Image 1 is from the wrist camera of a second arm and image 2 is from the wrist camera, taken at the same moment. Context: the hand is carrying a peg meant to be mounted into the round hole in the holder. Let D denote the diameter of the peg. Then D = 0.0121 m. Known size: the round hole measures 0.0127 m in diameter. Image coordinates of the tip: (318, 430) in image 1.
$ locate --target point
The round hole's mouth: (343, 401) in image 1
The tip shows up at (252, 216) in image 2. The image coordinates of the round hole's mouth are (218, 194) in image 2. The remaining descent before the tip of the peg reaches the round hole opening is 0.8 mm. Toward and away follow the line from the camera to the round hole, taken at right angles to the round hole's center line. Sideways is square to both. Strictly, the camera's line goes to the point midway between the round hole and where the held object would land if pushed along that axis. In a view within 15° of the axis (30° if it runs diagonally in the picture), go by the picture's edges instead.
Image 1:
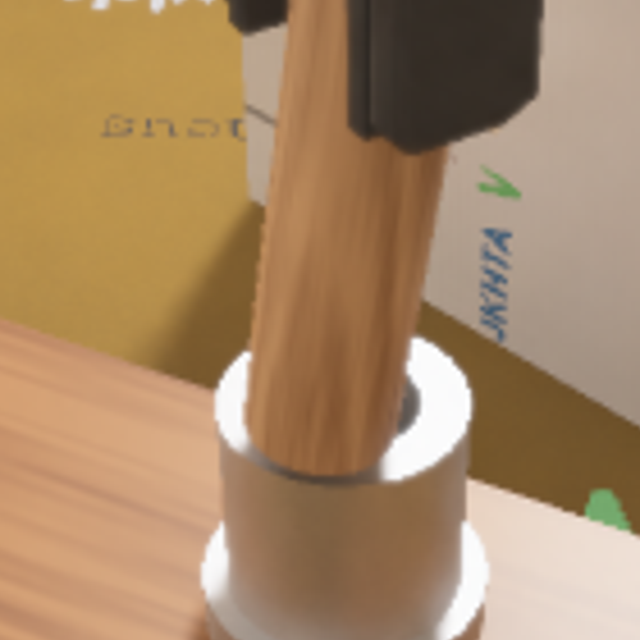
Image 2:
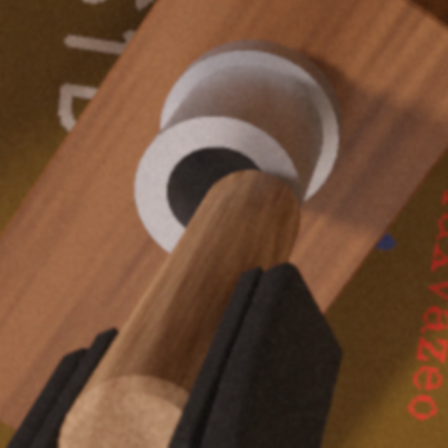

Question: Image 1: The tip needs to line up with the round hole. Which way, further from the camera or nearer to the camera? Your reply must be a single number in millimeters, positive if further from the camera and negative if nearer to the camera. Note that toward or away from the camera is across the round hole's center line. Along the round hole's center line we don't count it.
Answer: 4.5
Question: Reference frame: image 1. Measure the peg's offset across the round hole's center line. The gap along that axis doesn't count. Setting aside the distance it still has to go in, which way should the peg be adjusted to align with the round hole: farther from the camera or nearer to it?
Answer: Farther
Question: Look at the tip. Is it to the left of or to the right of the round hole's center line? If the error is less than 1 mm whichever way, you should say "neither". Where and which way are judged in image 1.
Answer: Left
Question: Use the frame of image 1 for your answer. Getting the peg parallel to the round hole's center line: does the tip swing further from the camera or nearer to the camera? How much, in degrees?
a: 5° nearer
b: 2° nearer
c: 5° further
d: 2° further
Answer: b
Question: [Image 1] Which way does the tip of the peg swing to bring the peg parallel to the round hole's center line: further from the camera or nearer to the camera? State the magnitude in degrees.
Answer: Nearer, 2°
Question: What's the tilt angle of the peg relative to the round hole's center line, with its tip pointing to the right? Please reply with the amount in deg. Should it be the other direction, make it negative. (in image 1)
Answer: -7
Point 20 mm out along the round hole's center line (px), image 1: (341, 192)
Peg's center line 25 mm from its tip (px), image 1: (358, 168)
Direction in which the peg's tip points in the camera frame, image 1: [-0.15, 0.72, 0.68]
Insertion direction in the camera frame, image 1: [-0.02, 0.75, 0.67]
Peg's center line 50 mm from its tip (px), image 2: (152, 418)
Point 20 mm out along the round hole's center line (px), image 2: (174, 275)
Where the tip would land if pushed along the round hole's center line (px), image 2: (253, 213)
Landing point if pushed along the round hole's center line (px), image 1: (318, 438)
